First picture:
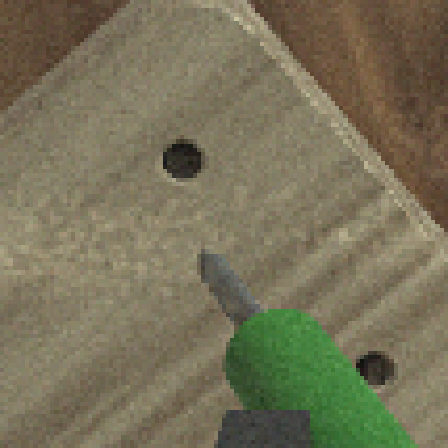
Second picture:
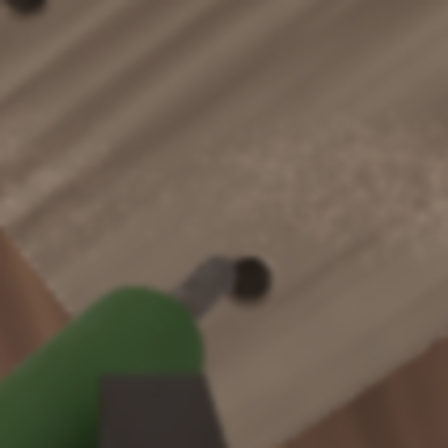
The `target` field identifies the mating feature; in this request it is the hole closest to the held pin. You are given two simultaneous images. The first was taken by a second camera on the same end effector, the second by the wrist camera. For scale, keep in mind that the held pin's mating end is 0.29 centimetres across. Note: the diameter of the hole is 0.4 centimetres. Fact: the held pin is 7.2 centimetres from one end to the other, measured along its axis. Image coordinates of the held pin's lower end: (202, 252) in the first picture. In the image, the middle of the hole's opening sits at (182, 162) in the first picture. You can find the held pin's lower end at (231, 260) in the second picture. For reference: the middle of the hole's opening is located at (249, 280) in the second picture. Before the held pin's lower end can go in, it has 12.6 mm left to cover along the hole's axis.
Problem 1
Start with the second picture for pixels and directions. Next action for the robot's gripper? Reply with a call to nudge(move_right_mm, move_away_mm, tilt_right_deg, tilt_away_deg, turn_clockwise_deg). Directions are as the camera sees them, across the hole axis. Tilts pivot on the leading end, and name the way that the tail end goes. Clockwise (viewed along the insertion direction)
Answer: nudge(1.5, 5.6, 13, 3, 0)

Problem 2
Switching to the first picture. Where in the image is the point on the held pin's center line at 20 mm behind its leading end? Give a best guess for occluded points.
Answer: (259, 333)

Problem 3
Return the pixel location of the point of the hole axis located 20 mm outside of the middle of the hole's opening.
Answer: (181, 219)

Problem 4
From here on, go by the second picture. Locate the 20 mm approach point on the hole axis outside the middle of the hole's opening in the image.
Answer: (249, 363)

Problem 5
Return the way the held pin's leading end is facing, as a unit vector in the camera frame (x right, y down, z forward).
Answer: [0.36, -0.20, 0.91]

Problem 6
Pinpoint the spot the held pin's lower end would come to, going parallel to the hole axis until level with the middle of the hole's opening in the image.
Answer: (232, 216)

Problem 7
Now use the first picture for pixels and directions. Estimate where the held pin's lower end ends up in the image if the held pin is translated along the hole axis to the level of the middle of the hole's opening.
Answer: (200, 214)

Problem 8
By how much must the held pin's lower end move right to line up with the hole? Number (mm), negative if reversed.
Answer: -1.8

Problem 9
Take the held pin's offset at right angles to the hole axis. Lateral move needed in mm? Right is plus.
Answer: -1.8 mm

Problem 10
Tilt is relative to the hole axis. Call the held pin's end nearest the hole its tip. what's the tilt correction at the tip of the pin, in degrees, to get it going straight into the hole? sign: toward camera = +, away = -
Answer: -2°

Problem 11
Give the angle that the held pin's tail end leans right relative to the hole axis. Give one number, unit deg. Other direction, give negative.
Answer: 13

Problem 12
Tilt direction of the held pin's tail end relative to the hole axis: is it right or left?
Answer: right
